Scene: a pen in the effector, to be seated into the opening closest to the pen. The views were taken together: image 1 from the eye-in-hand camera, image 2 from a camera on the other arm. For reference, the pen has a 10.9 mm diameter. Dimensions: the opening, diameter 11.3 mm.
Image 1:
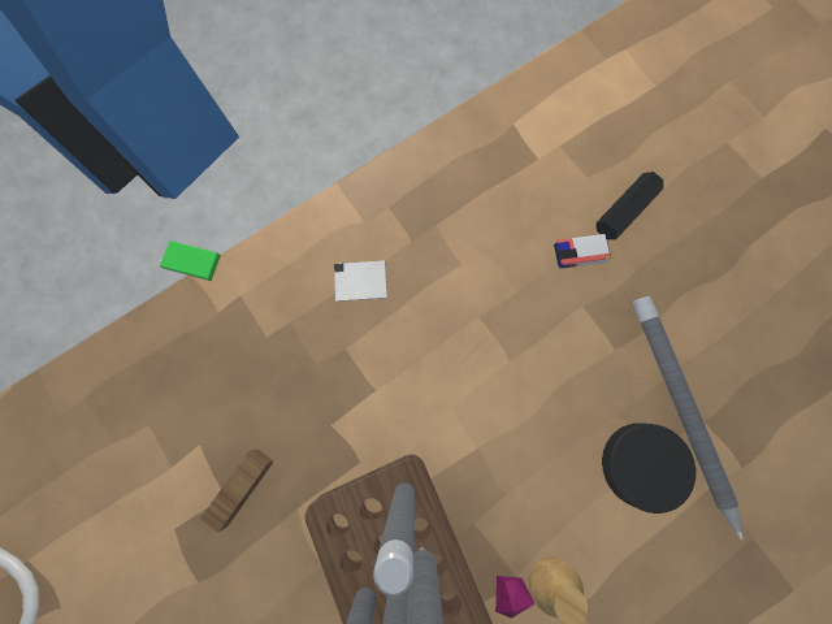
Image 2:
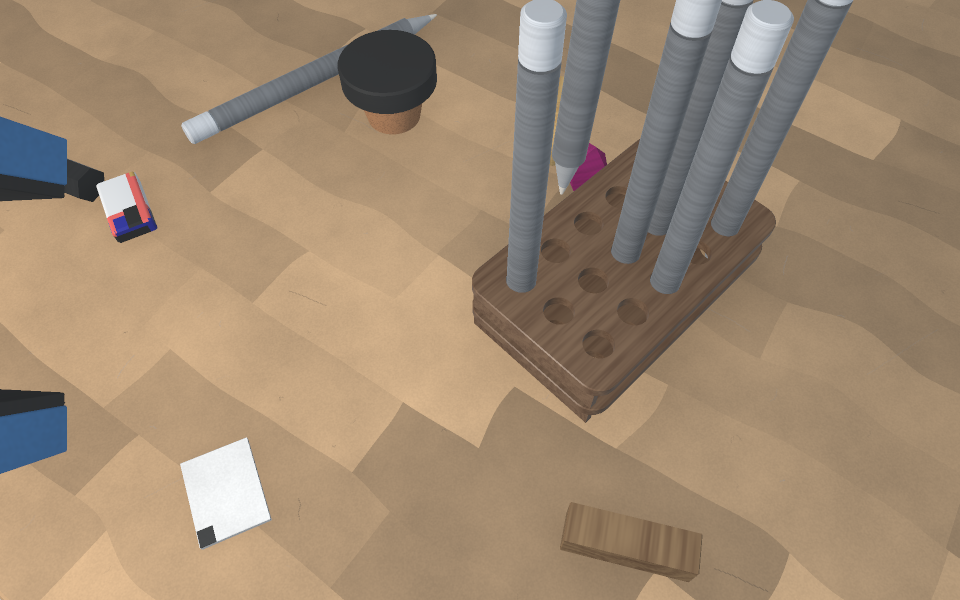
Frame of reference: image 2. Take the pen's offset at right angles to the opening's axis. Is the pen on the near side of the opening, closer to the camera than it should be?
No
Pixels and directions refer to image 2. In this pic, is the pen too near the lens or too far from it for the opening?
Too far
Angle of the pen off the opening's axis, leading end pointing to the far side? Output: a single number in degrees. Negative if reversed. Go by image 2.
-1
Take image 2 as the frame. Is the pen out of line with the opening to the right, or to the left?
left
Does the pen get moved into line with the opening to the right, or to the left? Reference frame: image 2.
right
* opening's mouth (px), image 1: (419, 530)
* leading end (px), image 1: (422, 548)
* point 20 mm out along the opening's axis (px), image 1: (419, 541)
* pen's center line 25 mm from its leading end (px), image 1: (422, 571)
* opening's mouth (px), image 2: (555, 250)
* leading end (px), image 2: (561, 193)
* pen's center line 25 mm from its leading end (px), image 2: (571, 139)
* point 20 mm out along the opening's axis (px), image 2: (560, 217)
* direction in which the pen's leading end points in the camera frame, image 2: [-0.03, 0.54, 0.84]
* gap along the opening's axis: 32.0 mm
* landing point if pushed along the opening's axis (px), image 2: (553, 248)
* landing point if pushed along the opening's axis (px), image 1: (421, 529)
